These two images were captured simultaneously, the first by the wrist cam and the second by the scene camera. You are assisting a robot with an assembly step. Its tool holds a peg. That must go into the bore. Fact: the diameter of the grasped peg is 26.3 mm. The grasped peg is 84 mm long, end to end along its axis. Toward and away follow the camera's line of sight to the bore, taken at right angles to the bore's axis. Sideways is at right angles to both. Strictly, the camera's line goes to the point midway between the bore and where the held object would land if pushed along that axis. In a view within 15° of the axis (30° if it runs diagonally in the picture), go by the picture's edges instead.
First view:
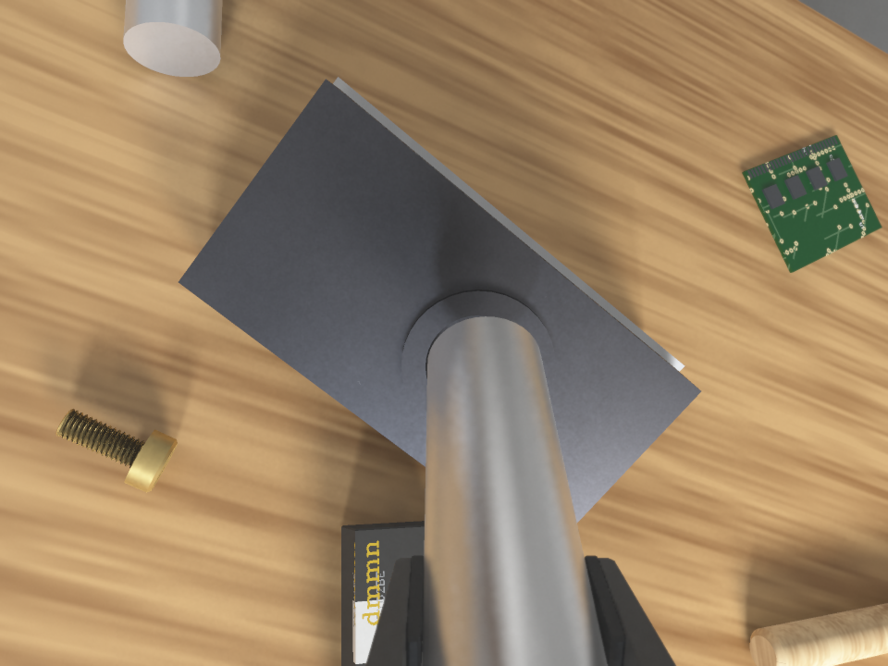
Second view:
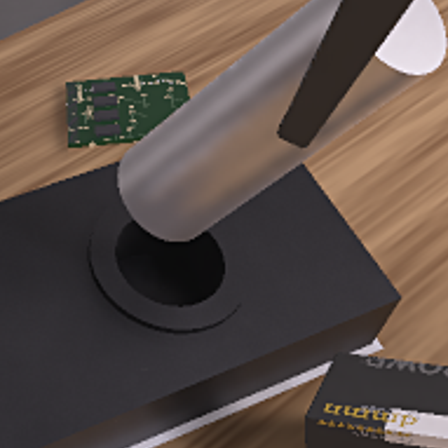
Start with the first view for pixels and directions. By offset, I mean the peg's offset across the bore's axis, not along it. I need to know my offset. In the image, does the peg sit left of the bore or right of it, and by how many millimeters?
Right of it, 2 mm

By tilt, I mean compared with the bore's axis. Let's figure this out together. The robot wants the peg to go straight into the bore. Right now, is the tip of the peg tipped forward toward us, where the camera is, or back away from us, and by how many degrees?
Forward toward us, 20 degrees.

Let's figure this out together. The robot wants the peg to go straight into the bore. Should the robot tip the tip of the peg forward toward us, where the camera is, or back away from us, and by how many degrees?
Back away from us, 20 degrees.

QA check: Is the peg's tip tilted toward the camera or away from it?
The tip is tilted 20° toward the camera.

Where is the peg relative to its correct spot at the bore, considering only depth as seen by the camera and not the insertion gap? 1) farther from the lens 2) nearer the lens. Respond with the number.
2
